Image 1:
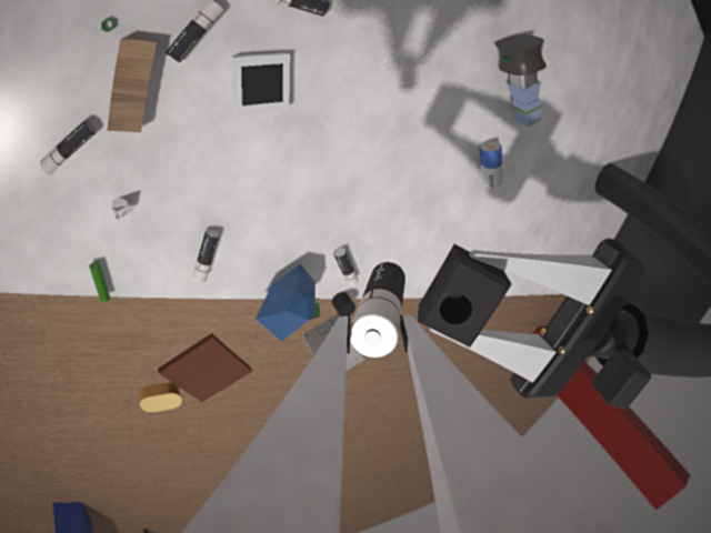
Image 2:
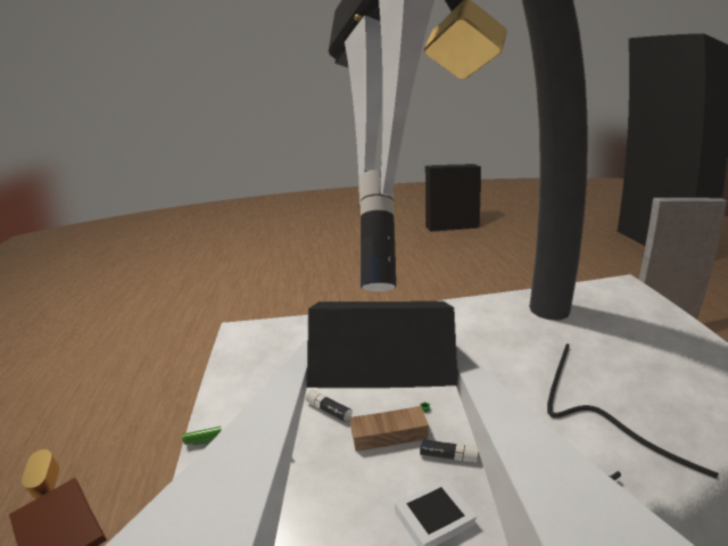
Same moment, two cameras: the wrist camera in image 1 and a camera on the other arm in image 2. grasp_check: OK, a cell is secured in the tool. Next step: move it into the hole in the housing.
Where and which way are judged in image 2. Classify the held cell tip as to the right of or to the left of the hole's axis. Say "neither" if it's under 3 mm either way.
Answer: Right

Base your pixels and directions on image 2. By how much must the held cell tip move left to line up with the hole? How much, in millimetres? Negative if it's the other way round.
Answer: 4.1

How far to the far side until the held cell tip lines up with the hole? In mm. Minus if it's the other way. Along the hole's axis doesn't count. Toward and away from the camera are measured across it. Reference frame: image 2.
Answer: -36.4

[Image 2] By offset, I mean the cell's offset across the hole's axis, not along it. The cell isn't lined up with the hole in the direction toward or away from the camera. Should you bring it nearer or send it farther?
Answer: Nearer
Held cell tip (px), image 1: (388, 278)
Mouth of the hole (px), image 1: (456, 309)
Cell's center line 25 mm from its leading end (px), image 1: (381, 302)
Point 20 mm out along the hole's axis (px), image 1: (459, 329)
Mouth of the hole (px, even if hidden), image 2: (366, 312)
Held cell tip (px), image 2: (378, 287)
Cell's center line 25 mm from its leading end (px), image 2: (377, 229)
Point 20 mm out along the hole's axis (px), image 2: (366, 249)
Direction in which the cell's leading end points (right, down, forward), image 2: [0.01, 0.96, -0.28]
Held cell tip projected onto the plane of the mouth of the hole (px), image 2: (379, 330)
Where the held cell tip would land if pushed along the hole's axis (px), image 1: (391, 265)
